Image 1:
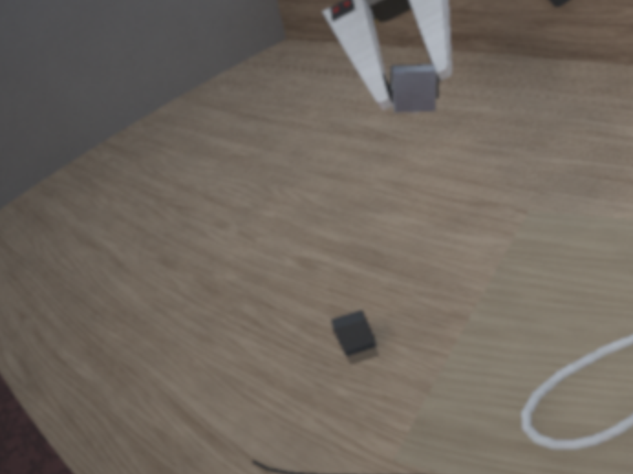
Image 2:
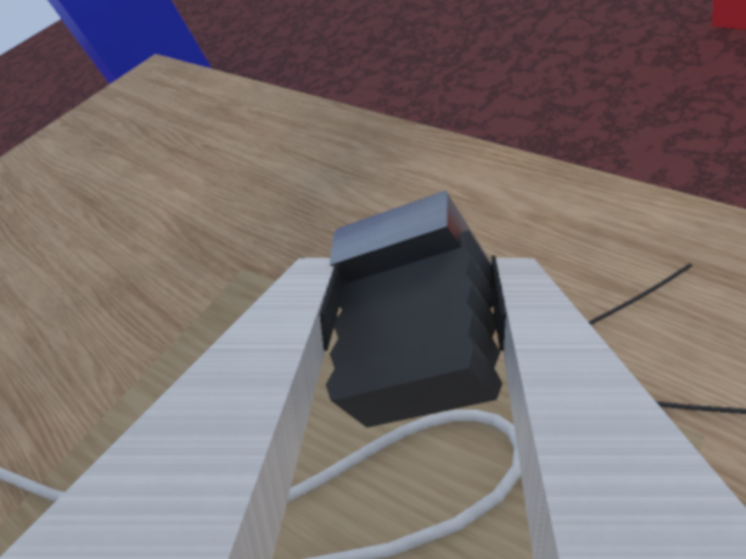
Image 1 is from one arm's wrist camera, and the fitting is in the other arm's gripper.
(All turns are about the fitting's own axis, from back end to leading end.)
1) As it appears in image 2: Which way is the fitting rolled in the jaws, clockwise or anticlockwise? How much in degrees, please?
anticlockwise, 26 degrees
